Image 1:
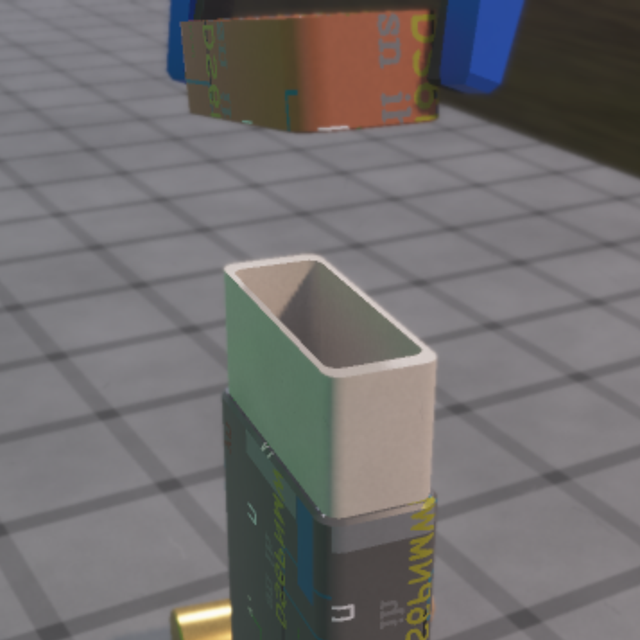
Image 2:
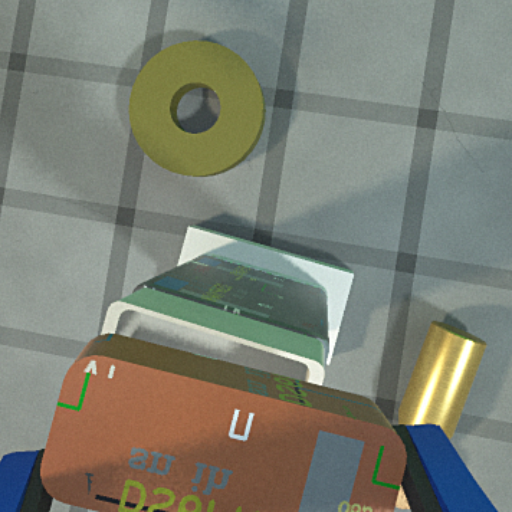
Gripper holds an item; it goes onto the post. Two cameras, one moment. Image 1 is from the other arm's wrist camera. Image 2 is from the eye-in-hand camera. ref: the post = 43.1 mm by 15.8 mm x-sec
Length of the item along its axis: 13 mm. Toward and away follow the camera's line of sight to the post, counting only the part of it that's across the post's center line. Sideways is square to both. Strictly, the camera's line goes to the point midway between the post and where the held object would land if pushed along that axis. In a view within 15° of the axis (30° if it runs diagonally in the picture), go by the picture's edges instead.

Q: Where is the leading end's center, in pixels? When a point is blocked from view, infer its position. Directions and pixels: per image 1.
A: (303, 116)
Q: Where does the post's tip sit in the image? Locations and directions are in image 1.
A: (322, 308)
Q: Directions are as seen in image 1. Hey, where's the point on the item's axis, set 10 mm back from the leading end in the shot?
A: (298, 38)
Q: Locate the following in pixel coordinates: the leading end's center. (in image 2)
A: (223, 428)
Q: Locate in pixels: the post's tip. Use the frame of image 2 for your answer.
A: (205, 371)
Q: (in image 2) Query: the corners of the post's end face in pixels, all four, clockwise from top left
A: (110, 298), (327, 364), (304, 447), (88, 377)
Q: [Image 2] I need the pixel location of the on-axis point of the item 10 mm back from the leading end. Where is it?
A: (225, 455)
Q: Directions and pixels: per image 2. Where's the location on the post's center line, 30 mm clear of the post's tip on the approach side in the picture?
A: (171, 422)
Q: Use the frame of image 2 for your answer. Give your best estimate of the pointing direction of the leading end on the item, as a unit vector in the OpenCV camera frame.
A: [-0.04, 0.01, 1.00]
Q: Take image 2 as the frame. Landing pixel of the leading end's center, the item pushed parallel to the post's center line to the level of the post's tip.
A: (242, 384)
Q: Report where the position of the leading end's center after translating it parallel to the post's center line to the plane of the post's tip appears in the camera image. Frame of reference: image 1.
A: (304, 290)
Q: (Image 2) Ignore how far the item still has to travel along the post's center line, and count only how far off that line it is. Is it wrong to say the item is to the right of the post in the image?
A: No
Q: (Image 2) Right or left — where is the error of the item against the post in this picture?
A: Right
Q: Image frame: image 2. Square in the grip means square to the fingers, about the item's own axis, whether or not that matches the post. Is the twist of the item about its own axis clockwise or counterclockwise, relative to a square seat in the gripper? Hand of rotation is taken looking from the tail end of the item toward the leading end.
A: clockwise
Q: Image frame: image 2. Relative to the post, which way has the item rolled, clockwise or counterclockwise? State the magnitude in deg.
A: 1° counterclockwise
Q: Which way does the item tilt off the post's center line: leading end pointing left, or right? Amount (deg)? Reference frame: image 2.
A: 9° left
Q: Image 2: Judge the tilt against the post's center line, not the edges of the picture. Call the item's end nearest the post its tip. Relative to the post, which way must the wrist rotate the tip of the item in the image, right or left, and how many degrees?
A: Right, 9 degrees
